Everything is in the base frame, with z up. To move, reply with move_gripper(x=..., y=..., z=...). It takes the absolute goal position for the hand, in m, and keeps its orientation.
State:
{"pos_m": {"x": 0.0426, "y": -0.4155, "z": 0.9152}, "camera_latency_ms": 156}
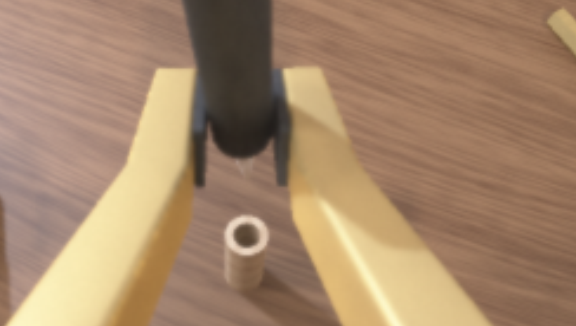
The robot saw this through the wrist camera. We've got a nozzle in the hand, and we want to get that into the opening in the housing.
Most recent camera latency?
156 ms
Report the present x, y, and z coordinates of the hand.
{"x": 0.0426, "y": -0.4155, "z": 0.9152}
